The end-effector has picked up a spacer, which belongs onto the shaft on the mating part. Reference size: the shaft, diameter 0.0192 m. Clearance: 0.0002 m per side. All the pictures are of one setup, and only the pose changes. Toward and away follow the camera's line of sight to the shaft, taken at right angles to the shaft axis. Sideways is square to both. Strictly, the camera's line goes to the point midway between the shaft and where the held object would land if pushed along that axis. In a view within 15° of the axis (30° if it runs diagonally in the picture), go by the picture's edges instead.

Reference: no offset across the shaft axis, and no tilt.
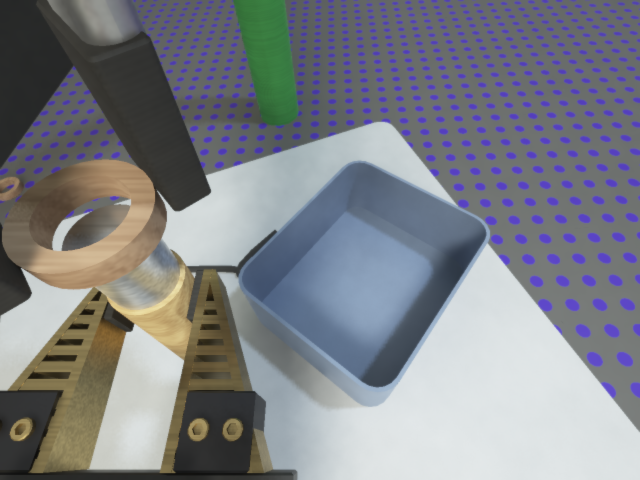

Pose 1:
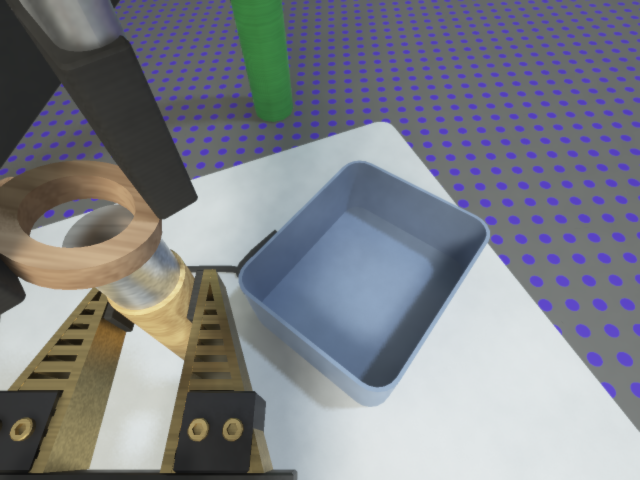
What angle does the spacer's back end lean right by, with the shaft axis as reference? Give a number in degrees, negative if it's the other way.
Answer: +16
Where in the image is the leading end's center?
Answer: [87, 231]
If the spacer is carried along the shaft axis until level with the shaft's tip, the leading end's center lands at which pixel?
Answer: [99, 243]

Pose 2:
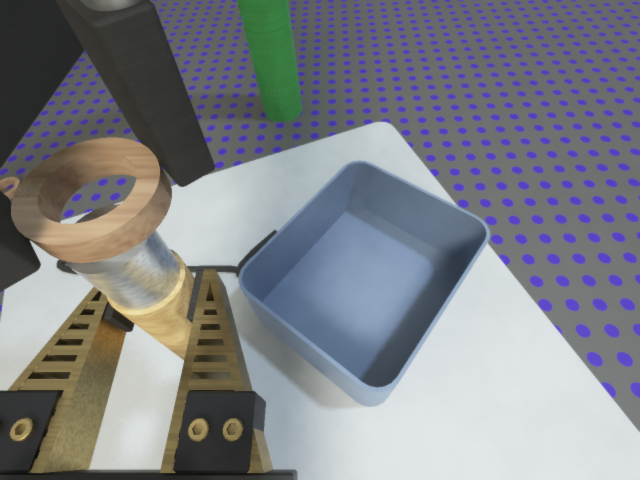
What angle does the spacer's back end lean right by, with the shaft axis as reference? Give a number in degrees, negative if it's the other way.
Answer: -1
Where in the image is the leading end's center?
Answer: [106, 206]
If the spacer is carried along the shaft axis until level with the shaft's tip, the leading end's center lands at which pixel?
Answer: [117, 219]
